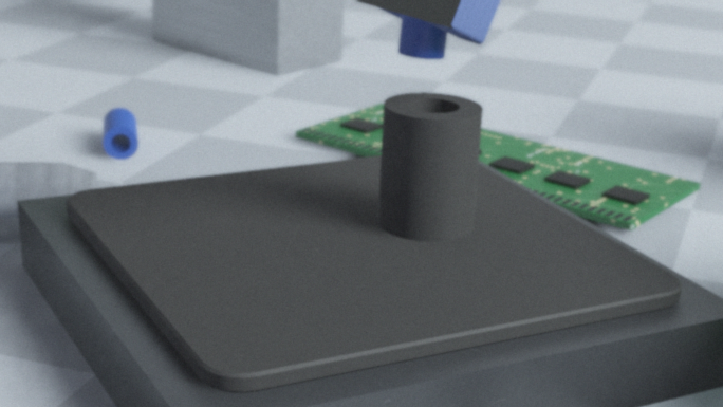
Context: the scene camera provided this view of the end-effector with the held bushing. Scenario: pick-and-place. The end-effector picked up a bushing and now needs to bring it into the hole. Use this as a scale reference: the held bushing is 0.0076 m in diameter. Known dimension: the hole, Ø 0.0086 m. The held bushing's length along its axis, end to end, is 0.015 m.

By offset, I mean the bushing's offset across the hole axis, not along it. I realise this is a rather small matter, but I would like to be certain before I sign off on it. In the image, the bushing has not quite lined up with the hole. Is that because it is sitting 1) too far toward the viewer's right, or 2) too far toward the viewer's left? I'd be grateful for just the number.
2

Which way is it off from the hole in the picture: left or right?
Left

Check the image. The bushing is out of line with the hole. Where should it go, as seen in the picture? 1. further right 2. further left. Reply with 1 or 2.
1

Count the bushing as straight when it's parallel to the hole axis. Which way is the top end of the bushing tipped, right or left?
It's tipped right.

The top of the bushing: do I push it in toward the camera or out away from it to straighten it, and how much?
In toward the camera, 3.1 degrees

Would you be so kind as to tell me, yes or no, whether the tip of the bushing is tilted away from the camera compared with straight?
No

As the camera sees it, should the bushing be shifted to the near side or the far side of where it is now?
the near side
